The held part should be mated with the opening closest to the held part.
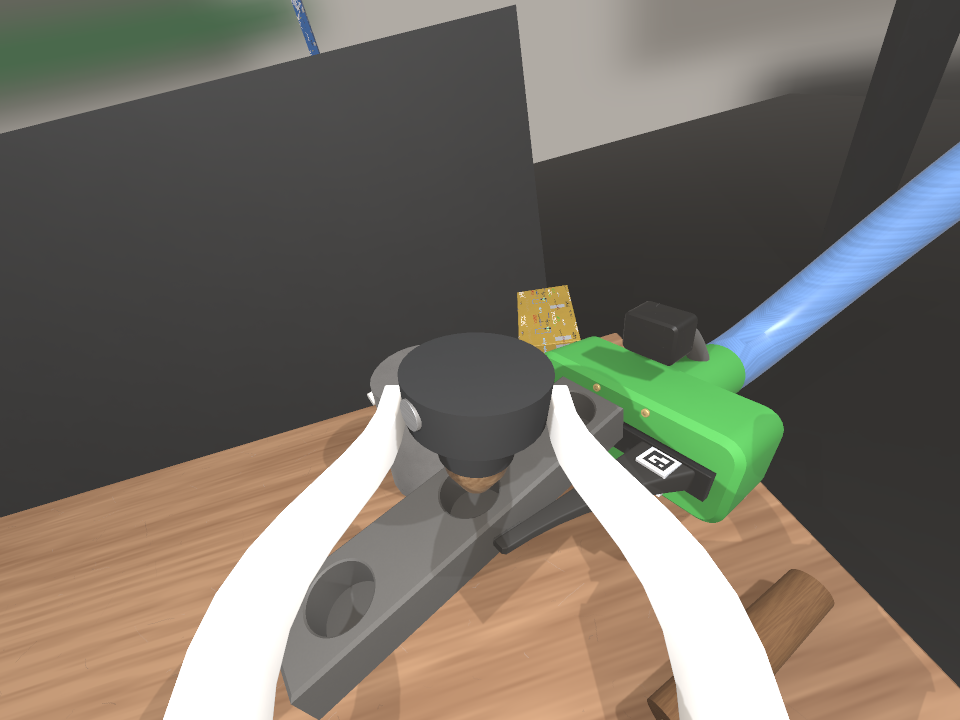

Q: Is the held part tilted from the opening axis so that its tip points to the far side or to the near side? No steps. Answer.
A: Near side

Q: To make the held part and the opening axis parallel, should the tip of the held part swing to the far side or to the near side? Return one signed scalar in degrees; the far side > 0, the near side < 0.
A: 3

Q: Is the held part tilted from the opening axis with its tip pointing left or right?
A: Left

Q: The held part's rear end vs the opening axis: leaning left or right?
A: Right

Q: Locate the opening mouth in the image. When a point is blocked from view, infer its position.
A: x=469, y=489

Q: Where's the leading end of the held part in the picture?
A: x=476, y=481

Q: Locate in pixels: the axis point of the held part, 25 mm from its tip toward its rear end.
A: x=476, y=439

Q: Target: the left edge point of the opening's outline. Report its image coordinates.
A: x=440, y=500

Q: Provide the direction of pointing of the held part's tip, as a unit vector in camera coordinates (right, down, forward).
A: [0.00, 0.86, 0.51]

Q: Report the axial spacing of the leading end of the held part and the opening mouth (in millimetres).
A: 4.4 mm

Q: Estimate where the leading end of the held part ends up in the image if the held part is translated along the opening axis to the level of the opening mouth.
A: x=478, y=487

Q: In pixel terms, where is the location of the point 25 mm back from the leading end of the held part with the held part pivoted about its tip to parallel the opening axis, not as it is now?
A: x=463, y=445
